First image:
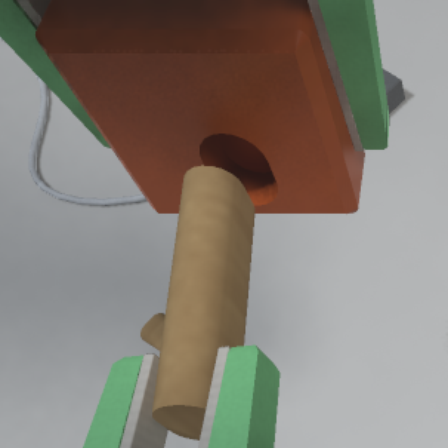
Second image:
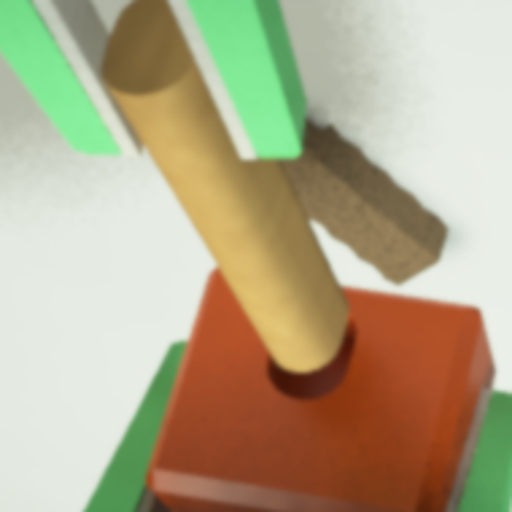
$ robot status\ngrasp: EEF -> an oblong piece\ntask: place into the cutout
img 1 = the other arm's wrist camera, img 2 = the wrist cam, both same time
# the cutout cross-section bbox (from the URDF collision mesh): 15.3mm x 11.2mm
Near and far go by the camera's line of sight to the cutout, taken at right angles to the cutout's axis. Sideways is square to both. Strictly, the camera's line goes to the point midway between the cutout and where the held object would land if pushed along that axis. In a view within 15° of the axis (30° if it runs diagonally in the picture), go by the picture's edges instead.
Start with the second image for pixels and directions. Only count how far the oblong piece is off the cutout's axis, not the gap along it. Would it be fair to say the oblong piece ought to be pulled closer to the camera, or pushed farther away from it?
pushed
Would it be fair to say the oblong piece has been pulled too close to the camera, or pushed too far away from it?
pulled
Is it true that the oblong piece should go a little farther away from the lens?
Yes
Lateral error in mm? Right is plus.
1 mm
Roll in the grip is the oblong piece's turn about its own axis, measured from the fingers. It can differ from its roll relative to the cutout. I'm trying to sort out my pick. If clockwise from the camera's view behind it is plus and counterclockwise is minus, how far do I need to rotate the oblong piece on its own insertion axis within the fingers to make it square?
-9°
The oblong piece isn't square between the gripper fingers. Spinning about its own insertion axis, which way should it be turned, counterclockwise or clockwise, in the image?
counterclockwise
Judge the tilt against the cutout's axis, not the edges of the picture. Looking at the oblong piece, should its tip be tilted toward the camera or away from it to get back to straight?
away
